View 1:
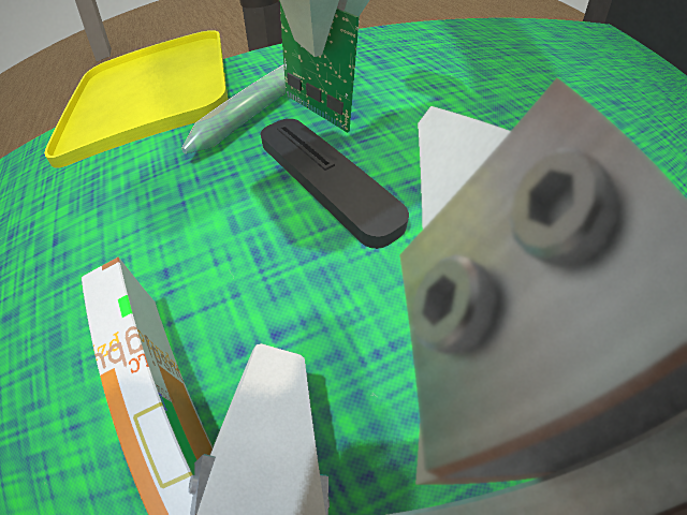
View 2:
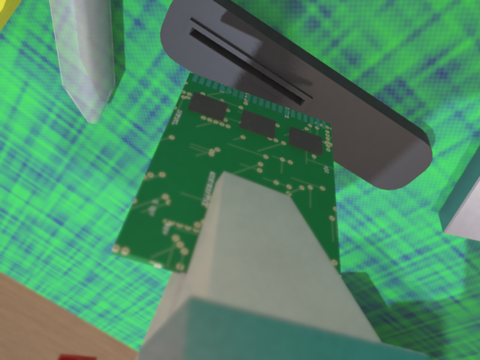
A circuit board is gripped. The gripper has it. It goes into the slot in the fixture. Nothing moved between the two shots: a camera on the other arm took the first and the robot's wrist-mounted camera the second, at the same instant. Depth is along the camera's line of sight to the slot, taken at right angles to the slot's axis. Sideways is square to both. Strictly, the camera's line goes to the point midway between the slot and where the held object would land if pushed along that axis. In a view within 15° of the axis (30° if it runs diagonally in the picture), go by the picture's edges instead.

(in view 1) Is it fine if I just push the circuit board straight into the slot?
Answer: Not yet. Tilt the circuit board's back end 2° left and 7° to the far side, pivoting on its leading end. Turn it 10° clockwise, as seen from its back end. Shift the circuit board 7.8 mm left and 3.8 mm to the far side. Then slide it straight in.

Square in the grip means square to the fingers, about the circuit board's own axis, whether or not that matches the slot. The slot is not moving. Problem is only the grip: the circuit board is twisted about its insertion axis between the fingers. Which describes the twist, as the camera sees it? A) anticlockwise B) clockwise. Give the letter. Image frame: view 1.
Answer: A

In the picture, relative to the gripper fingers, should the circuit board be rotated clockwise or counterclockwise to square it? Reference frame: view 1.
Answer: It should be rotated clockwise.
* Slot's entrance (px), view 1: [303, 144]
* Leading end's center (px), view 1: [316, 112]
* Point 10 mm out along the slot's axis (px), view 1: [302, 129]
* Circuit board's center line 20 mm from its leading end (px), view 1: [315, 80]
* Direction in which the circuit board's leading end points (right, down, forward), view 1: [-0.05, 0.47, 0.88]
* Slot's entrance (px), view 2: [248, 68]
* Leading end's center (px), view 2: [261, 100]
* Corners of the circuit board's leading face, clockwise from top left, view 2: [191, 72], [330, 123], [327, 126], [189, 76]
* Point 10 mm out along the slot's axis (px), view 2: [242, 80]
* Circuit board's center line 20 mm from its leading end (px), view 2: [254, 142]
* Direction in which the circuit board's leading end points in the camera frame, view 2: [0.12, -0.69, 0.71]
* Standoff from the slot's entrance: 22.9 mm
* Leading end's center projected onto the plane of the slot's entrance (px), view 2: [273, 69]
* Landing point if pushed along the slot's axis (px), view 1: [318, 146]

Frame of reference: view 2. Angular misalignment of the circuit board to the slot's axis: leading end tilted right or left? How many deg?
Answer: 7° left

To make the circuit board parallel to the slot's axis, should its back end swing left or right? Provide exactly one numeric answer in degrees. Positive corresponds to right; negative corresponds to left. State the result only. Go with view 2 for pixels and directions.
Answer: -7
